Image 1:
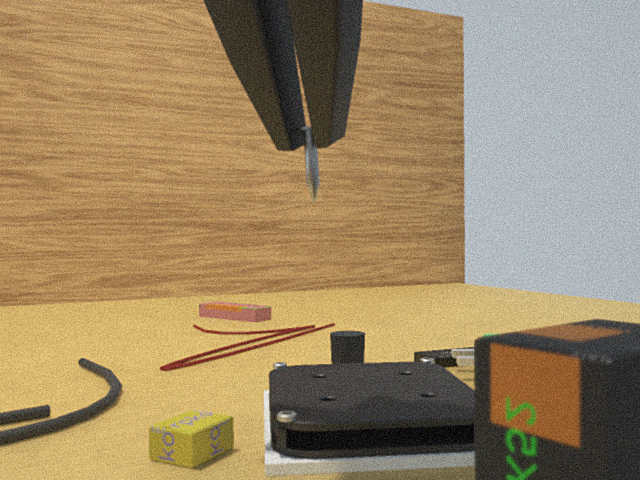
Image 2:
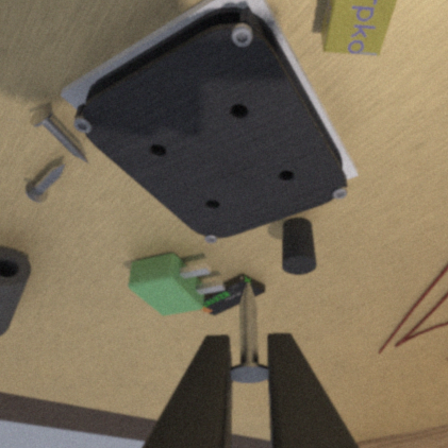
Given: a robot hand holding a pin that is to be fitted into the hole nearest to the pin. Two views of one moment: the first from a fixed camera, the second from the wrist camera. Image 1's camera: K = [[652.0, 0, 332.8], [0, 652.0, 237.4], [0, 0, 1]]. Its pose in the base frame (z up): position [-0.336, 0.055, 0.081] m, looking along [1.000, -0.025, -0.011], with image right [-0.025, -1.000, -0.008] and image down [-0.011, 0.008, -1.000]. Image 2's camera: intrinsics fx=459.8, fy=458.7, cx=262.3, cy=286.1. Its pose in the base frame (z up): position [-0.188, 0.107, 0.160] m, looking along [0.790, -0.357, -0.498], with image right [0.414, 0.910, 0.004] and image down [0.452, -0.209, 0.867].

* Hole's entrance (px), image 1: [328, 398]
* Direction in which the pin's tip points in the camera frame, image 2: [-0.03, -0.84, 0.55]
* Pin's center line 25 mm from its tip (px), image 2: [249, 362]
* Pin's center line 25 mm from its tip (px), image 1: [310, 137]
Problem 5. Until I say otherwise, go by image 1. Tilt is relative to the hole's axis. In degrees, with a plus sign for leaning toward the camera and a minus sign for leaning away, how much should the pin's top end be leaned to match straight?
-2°
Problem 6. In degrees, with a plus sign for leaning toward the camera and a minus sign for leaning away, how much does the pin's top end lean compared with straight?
+2°
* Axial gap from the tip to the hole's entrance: 75.6 mm
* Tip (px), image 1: [314, 202]
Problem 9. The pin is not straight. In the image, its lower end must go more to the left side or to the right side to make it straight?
left
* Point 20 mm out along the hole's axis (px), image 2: [237, 150]
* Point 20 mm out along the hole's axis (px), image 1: [327, 346]
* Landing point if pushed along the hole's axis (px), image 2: [250, 107]
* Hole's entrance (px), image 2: [239, 112]
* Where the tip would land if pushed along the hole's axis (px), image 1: [315, 398]
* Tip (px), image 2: [248, 282]
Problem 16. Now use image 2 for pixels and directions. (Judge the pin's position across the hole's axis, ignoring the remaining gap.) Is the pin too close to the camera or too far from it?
Too close
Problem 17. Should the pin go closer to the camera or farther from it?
Farther
